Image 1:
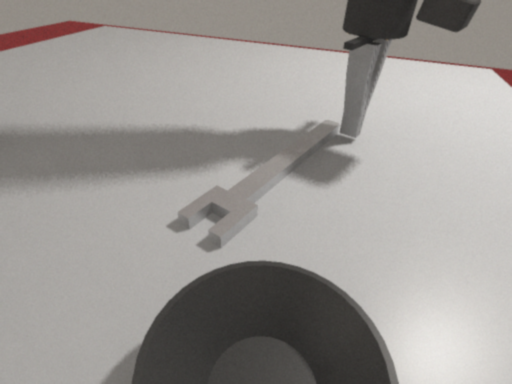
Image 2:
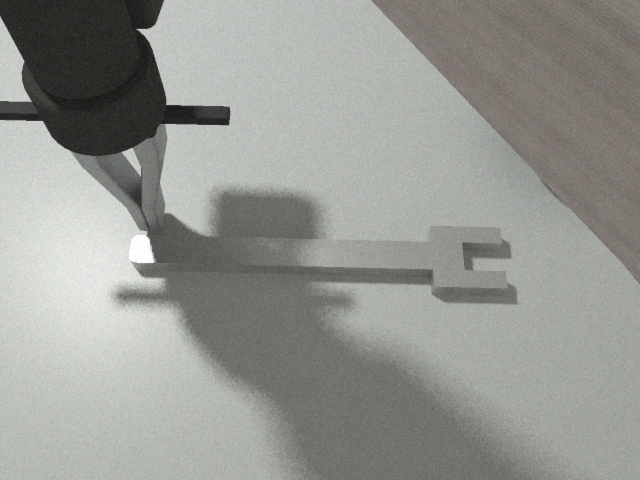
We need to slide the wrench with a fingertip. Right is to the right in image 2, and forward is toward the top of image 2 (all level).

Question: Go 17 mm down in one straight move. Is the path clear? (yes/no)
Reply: no
